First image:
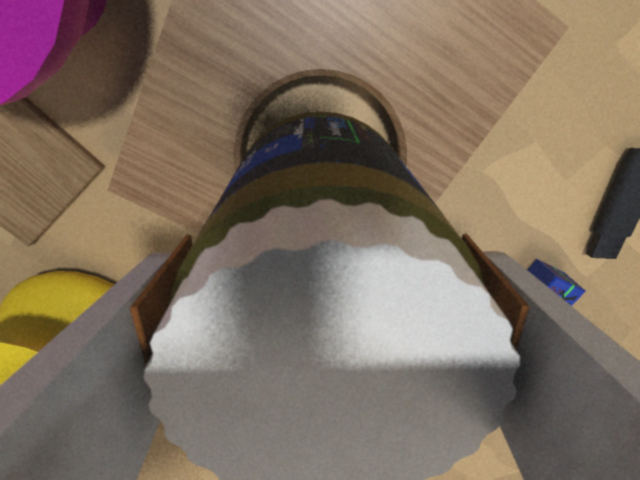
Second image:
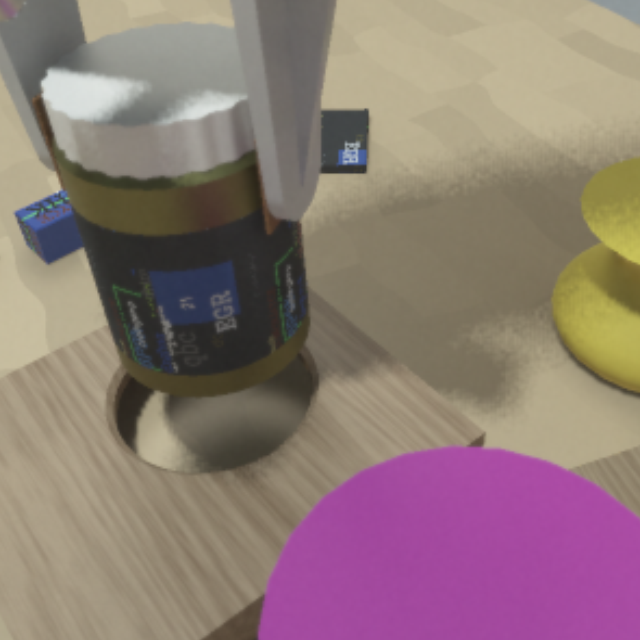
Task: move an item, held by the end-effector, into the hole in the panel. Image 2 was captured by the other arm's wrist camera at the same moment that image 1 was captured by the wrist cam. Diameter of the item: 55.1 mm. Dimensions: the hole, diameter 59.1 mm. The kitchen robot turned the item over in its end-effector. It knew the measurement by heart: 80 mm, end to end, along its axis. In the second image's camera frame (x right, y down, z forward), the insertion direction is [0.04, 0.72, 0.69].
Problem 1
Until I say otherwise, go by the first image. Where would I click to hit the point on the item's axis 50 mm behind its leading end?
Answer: (325, 283)

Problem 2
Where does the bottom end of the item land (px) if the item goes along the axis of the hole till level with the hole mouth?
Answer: (320, 181)

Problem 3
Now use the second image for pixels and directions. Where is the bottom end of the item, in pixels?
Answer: (215, 331)

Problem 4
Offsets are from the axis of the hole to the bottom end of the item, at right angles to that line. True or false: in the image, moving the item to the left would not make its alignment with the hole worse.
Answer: True

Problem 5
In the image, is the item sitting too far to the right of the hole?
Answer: Yes

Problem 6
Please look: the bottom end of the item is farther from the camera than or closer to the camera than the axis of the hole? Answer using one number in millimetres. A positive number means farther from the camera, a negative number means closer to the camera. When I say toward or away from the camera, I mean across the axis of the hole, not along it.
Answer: 5.2

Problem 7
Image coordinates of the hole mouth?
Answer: (212, 387)

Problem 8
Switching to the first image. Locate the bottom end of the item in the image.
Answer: (320, 197)

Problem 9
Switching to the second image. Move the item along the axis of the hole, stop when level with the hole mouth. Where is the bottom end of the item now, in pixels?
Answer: (223, 371)

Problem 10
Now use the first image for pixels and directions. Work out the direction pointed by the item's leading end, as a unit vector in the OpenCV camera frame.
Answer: [-0.02, -0.47, 0.88]

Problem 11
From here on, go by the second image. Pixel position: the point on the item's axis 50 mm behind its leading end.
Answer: (184, 182)

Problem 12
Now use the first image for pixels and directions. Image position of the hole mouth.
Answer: (320, 164)

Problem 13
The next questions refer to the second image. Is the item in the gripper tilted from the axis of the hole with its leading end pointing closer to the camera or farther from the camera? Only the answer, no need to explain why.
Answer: closer

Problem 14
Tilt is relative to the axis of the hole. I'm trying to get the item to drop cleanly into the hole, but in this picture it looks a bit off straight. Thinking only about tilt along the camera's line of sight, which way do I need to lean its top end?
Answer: Toward the camera
